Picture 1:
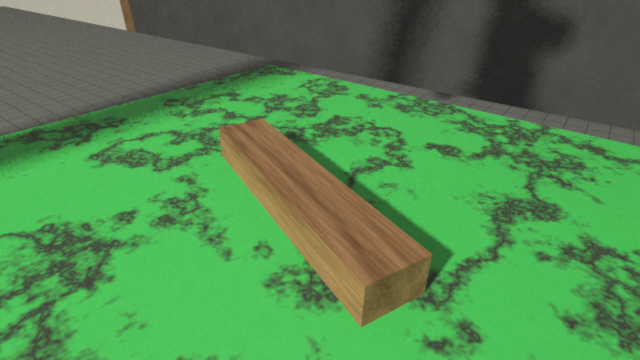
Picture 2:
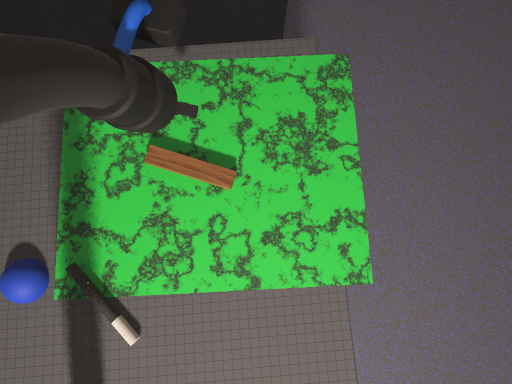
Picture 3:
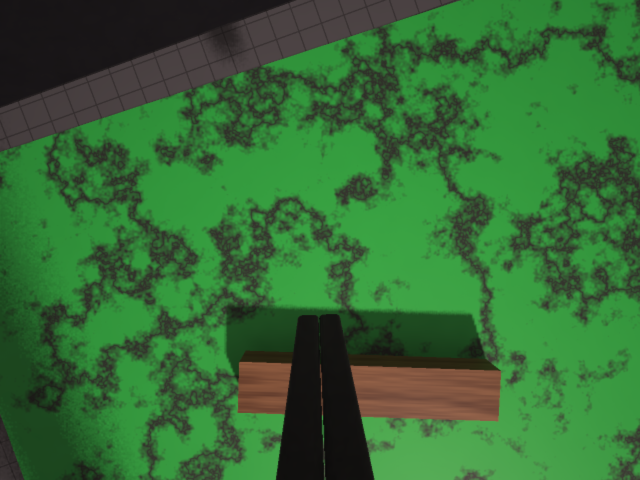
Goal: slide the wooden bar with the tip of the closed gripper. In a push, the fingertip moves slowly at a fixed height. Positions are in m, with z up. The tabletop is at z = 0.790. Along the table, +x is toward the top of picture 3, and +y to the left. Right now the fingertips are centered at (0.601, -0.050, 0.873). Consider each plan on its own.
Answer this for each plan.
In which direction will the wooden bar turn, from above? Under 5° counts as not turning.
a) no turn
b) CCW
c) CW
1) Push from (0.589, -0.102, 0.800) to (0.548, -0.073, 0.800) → a
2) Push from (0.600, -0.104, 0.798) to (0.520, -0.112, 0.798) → c
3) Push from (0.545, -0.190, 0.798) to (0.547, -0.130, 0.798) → a
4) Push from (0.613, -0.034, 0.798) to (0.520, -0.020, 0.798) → b
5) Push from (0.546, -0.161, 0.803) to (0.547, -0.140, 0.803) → a
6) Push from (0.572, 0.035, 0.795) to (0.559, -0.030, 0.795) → a
